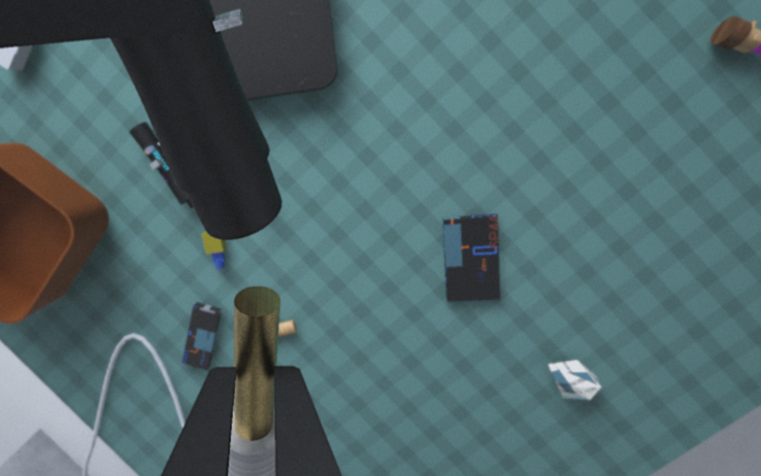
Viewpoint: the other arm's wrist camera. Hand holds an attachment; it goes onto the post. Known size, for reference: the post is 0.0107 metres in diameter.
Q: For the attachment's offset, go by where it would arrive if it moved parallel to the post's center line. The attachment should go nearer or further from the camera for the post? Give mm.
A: Nearer, 17 mm.
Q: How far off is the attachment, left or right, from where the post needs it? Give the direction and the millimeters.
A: 4 mm left
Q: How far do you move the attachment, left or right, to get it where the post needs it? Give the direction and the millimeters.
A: 4 mm right
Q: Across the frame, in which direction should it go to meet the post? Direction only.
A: right
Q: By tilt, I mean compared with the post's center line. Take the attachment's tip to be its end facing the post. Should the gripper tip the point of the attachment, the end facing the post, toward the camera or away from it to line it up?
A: Toward the camera
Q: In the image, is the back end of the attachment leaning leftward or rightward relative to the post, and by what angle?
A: Leftward, 19°
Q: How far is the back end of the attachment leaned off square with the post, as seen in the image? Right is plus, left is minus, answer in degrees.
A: -19°
